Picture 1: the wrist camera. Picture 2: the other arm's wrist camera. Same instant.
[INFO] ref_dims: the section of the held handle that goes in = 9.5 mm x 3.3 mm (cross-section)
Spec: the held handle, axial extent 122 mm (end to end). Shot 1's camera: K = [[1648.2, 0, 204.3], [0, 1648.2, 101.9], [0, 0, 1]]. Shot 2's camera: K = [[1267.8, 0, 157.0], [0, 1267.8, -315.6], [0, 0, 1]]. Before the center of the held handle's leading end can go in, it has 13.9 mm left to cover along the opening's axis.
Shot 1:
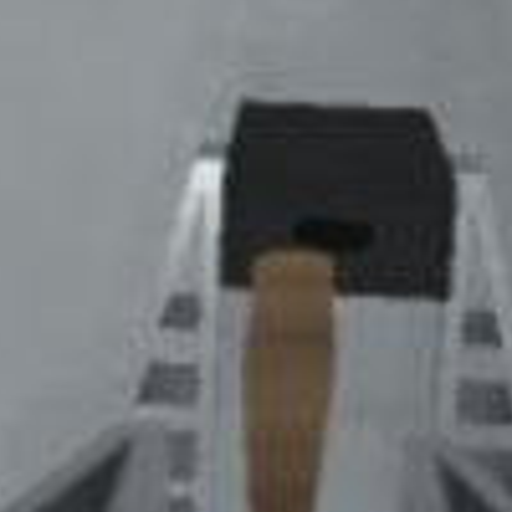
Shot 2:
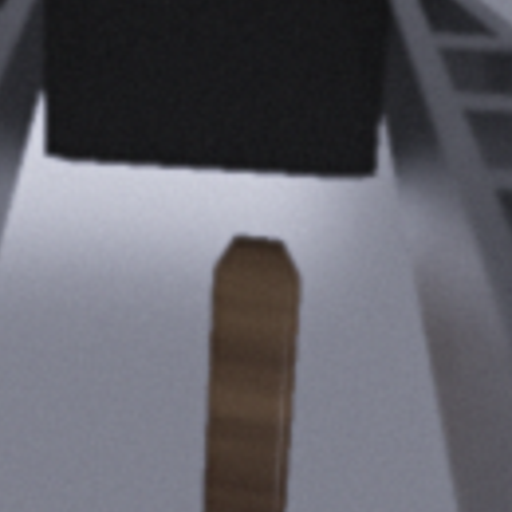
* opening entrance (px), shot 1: (333, 235)
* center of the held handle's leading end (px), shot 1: (293, 258)
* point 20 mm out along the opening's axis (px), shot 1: (335, 277)
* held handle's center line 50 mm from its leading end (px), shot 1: (286, 399)
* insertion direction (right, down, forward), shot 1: [0.07, -0.17, 0.98]
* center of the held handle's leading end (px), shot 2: (258, 242)
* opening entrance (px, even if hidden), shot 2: (214, 129)
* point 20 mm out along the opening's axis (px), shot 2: (208, 289)
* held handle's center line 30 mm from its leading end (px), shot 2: (246, 464)
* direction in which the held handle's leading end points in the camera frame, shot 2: [0.02, -0.96, -0.29]
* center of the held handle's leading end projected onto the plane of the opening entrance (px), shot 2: (265, 130)
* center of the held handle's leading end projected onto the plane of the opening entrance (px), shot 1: (294, 230)
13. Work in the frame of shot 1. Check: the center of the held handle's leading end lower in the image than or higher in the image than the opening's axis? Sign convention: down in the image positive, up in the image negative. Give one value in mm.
-0.6
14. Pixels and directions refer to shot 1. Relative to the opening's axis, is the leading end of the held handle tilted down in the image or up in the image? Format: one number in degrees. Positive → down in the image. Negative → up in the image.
0
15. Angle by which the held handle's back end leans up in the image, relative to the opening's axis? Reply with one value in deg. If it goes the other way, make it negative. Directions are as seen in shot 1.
0
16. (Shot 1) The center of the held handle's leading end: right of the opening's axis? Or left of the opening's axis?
left
